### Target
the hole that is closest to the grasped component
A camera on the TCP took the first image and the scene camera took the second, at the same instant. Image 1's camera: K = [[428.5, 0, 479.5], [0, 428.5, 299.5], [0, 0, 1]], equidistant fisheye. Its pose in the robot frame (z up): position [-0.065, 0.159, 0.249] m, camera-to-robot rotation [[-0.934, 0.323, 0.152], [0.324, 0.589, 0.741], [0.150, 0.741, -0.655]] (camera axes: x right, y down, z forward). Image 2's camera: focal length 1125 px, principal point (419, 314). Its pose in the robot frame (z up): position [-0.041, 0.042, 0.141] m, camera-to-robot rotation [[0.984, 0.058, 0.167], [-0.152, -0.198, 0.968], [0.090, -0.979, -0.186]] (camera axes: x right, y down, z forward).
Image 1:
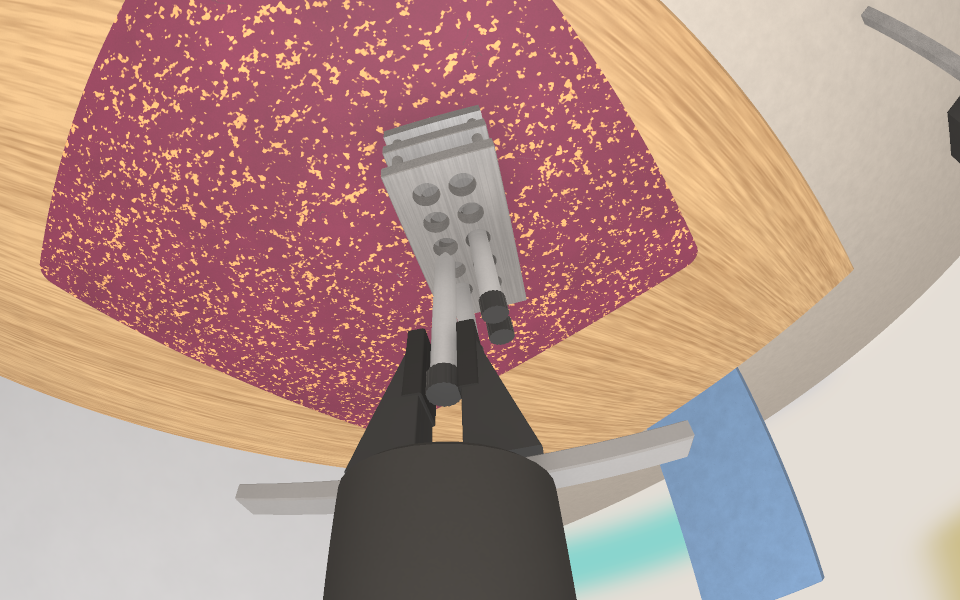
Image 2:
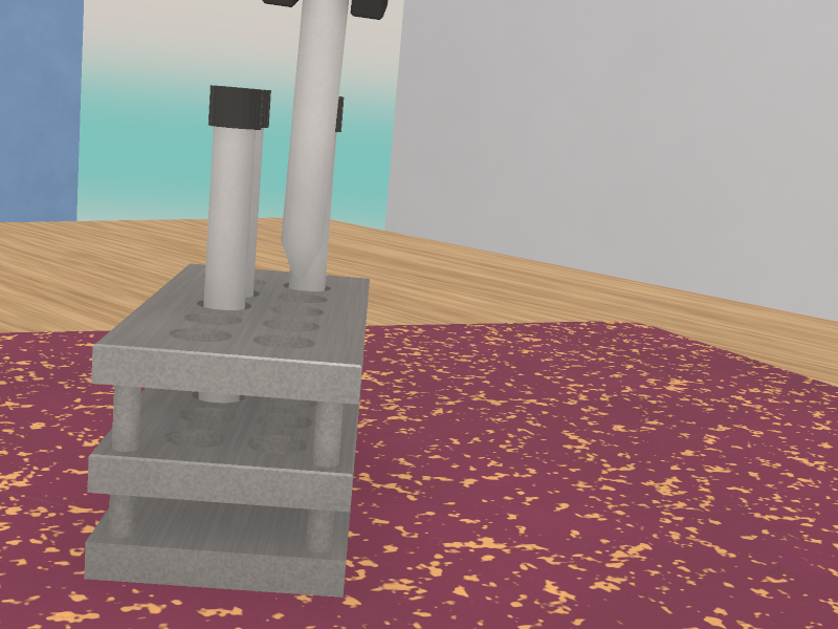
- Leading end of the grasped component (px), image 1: (445, 254)
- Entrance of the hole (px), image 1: (445, 247)
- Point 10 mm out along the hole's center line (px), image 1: (447, 261)
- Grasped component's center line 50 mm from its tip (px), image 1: (444, 321)
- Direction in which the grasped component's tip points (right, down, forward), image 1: [-0.06, -0.58, 0.81]
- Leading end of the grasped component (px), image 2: (298, 277)
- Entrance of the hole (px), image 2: (296, 310)
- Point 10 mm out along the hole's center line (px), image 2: (300, 266)
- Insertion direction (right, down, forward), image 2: [-0.09, 0.98, 0.19]
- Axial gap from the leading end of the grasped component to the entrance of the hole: 8.1 mm
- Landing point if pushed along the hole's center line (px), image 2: (296, 313)
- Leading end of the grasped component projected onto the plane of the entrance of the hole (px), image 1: (443, 242)

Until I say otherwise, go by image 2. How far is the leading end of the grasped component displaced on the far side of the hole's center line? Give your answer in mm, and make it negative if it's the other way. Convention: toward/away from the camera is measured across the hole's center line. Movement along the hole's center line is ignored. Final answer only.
-3.1

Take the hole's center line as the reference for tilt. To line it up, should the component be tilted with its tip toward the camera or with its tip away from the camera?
Tilt it 14° with its tip toward the camera.

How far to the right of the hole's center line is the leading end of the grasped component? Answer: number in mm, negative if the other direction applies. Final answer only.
-0.1

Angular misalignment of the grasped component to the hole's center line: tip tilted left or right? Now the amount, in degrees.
Left, 1°
